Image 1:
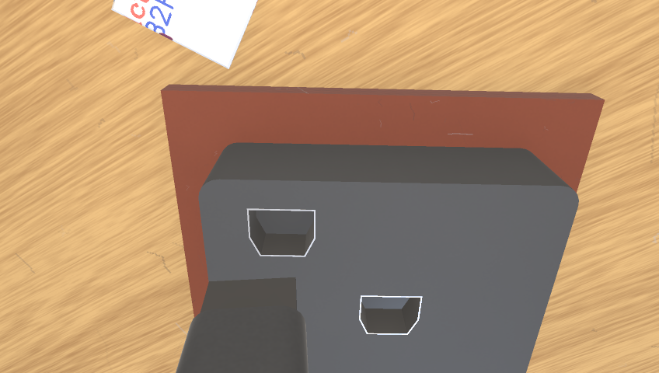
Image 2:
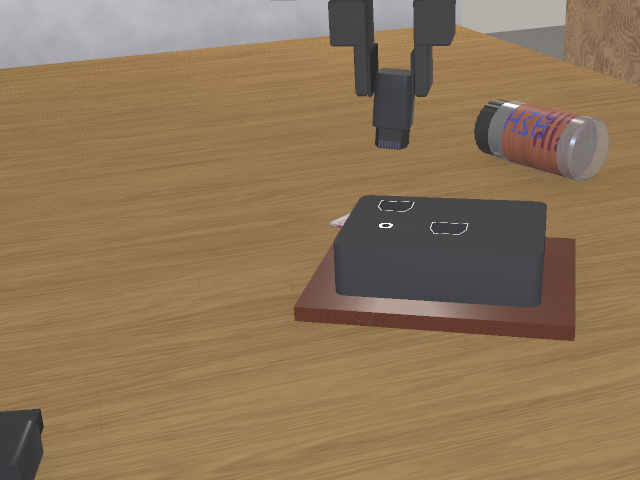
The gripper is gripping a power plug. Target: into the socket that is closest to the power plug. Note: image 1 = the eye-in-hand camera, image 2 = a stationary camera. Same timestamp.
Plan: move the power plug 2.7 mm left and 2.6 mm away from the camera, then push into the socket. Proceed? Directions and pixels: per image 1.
No. That move goes the wrong way. Tilt the power plug's rear end 3.9° left and 3.8° away from the camera, pivoting on its tip. Shift the power plug 2.7 mm right and 2.6 mm away from the camera. Then slide it straight in.
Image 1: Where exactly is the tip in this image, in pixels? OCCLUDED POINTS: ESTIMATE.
(255, 306)
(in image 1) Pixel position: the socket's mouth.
(282, 233)
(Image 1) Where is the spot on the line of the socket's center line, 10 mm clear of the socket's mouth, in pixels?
(278, 255)
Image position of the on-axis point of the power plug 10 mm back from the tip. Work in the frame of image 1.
(250, 344)
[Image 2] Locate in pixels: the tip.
(391, 145)
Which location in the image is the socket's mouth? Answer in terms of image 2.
(395, 206)
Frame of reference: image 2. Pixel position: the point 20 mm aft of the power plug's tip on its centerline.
(393, 106)
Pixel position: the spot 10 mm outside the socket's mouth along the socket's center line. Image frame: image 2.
(395, 187)
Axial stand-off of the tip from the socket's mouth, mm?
31.1 mm
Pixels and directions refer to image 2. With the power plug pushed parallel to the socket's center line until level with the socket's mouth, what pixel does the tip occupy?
(392, 203)
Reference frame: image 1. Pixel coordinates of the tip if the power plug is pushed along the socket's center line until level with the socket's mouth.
(273, 223)
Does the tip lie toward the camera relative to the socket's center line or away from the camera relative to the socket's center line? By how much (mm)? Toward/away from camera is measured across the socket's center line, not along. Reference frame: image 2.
3.4 mm away
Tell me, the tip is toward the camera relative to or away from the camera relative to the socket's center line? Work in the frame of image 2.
away
